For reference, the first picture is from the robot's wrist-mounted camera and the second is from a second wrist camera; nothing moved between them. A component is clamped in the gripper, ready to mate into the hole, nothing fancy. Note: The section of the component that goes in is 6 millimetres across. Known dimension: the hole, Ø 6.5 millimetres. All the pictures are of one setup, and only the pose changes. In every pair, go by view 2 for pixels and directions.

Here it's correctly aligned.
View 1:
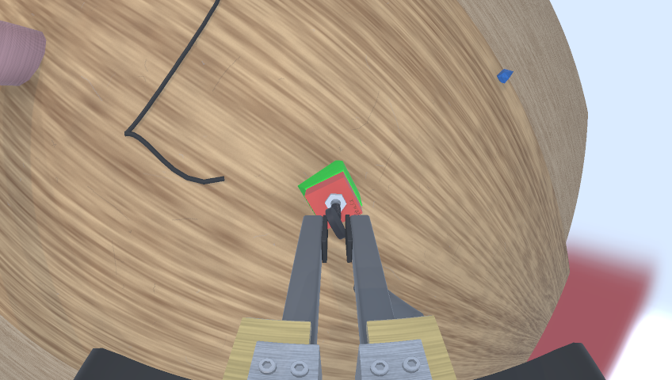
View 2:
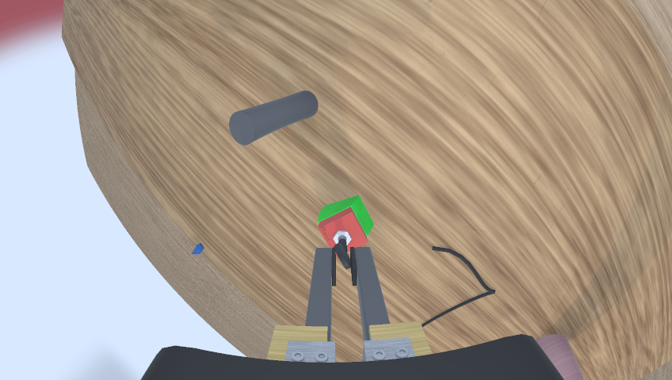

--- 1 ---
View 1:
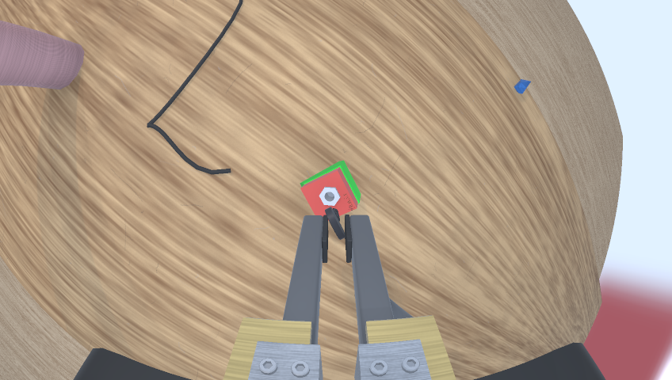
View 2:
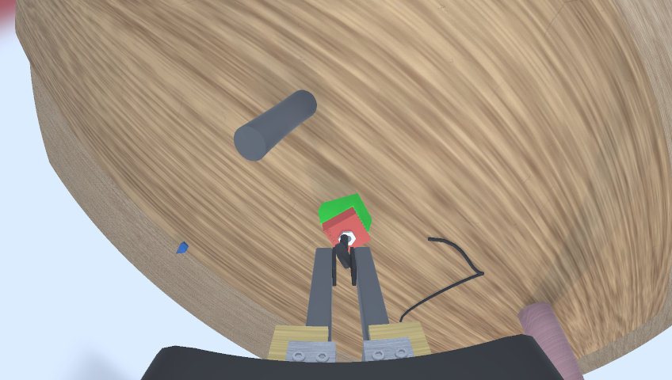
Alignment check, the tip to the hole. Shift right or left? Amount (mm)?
Right, 1.6 mm
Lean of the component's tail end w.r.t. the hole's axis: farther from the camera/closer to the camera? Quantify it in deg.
Farther, 1°
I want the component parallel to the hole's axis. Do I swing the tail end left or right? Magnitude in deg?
Right, 12°
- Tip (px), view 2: (344, 237)
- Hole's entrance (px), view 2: (347, 239)

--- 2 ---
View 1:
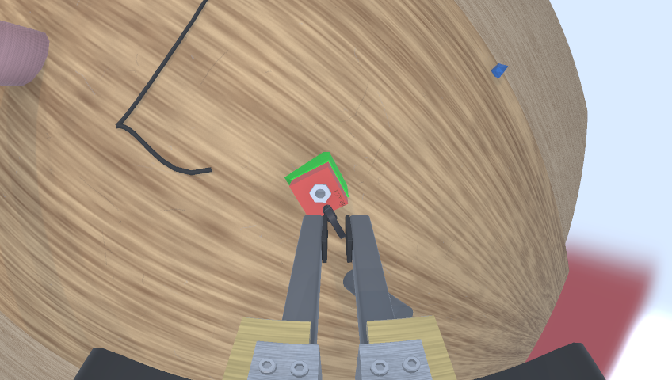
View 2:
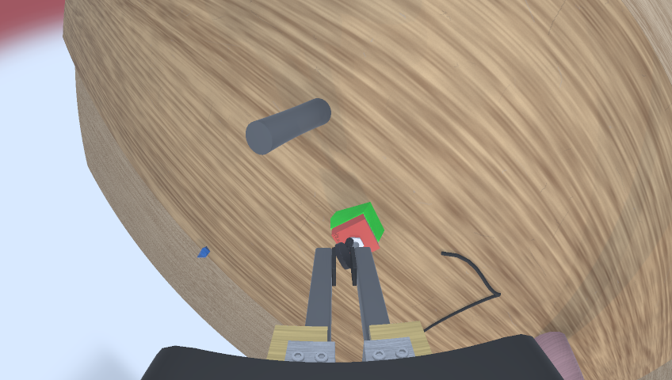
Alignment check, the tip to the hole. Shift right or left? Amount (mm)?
Right, 3.1 mm
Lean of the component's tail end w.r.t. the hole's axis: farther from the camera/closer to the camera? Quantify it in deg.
Farther, 1°
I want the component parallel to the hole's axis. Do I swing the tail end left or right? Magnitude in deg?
Right, 14°
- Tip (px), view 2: (350, 240)
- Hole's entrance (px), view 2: (355, 245)

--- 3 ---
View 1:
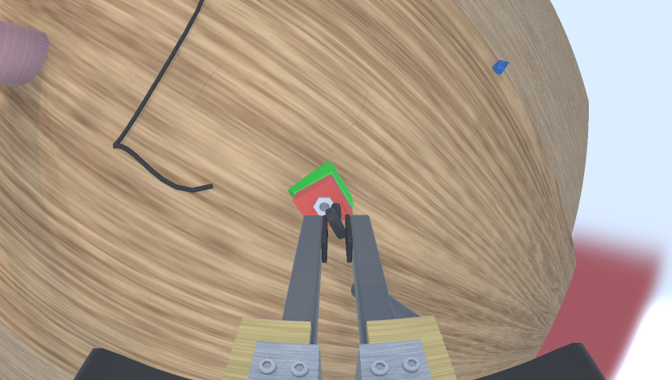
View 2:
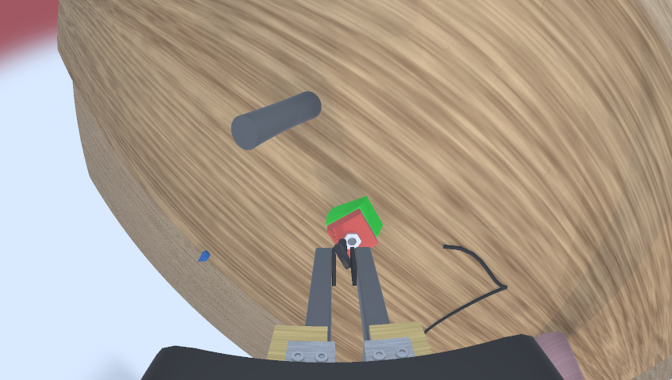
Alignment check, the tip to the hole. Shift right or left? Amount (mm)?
Right, 6.9 mm
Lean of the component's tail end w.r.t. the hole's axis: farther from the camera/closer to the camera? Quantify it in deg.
0°
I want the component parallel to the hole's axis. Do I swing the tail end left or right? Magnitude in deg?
0°
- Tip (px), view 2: (342, 241)
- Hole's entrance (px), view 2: (352, 241)
